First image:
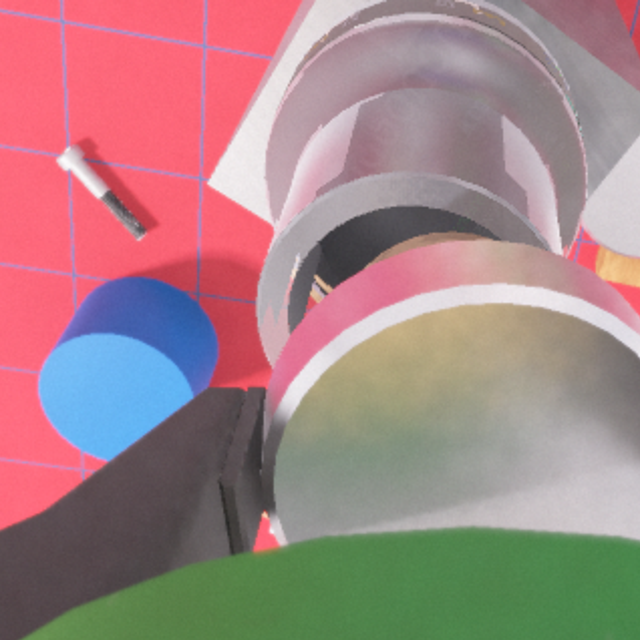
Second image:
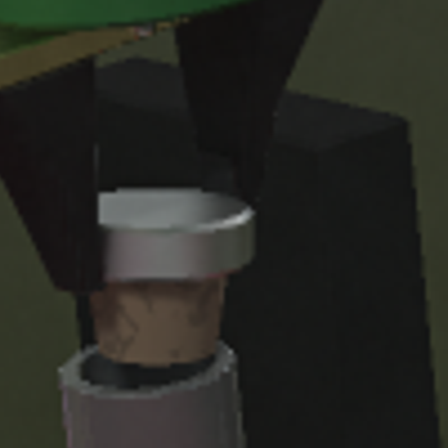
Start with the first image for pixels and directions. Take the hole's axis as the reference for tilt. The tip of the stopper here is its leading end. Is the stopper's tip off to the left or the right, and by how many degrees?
The left, 7°
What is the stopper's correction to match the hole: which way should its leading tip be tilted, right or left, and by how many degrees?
Right, 7 degrees
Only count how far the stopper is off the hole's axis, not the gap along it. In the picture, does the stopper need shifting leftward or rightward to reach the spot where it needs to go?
It needs shifting leftward.
